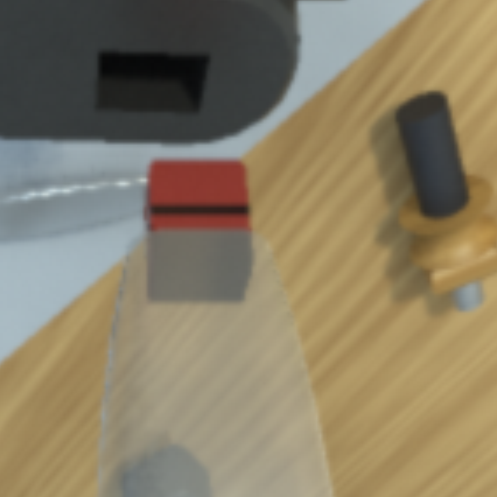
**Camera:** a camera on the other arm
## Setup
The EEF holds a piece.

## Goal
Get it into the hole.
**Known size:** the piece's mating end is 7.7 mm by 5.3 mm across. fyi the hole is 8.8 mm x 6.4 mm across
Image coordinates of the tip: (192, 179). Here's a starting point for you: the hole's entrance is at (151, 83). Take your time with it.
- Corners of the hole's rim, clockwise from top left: (98, 50), (210, 54), (199, 113), (95, 110)
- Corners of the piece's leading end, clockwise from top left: (153, 159), (238, 159), (230, 198), (149, 198)
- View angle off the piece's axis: 51°
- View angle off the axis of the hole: 47°

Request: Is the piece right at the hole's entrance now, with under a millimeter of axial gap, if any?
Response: No
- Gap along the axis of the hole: 7 mm
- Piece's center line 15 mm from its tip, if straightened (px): (199, 341)
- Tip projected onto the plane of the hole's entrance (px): (190, 108)

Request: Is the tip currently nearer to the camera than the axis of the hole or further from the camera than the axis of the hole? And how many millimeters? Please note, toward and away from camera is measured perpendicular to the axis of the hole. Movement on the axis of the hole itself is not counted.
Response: 3 mm further

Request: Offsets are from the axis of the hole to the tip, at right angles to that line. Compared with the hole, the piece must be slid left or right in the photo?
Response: Left

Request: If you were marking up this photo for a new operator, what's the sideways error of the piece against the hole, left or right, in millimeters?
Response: Right, 3 mm

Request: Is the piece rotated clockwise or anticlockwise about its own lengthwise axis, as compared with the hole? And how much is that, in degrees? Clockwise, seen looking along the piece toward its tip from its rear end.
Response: 1° anticlockwise

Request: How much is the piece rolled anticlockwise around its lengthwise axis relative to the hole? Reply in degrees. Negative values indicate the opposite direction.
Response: 1

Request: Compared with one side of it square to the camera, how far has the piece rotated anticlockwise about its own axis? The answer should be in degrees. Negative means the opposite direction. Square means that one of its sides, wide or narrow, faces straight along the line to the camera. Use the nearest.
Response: -9
